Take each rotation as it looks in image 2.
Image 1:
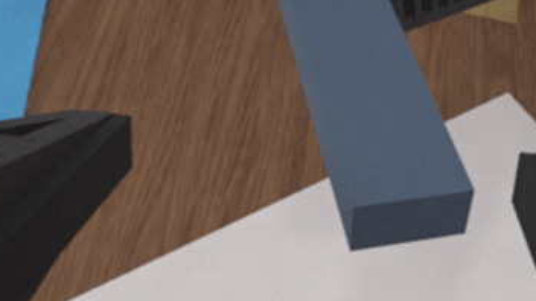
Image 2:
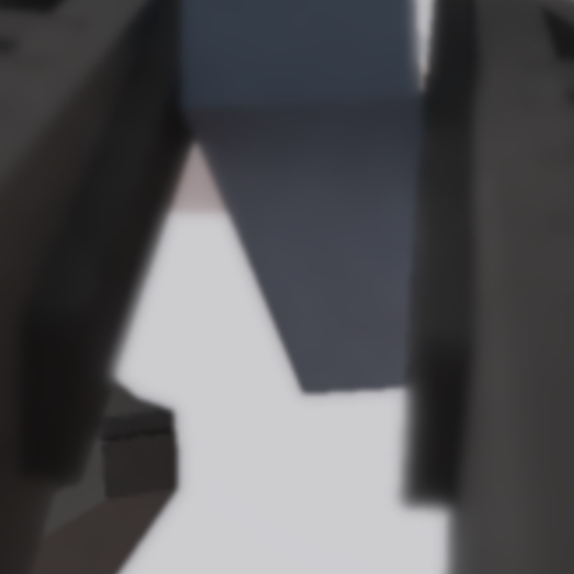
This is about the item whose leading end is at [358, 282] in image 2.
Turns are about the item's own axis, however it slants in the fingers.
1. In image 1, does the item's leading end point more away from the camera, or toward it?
toward
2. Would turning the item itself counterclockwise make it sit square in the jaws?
no
